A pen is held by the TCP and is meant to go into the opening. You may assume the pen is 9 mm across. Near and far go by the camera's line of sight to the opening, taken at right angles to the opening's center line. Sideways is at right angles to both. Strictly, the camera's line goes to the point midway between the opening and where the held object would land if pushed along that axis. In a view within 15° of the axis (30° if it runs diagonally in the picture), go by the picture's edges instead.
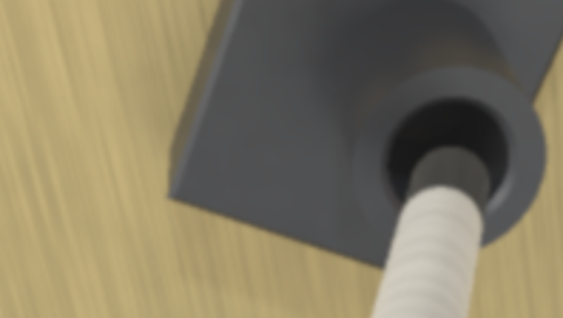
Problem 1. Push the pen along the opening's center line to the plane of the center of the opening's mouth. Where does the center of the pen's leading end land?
(443, 162)
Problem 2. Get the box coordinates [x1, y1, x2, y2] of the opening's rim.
[387, 103, 510, 223]
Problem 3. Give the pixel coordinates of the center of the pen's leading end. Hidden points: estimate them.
(450, 182)
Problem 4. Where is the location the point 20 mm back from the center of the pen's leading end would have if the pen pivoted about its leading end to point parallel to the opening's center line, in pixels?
(474, 245)
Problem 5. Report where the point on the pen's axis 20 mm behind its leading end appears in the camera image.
(436, 244)
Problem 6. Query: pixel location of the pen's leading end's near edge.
(440, 154)
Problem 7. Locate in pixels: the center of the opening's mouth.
(449, 164)
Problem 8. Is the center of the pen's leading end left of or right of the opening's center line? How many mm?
Left, 0.6 mm
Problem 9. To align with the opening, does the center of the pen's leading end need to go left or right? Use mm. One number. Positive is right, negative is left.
0.6
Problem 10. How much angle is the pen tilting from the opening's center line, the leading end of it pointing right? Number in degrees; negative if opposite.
11
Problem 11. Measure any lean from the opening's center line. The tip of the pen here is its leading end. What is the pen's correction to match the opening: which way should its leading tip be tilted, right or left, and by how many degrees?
Left, 11 degrees
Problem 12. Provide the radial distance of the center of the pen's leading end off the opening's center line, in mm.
0.8 mm
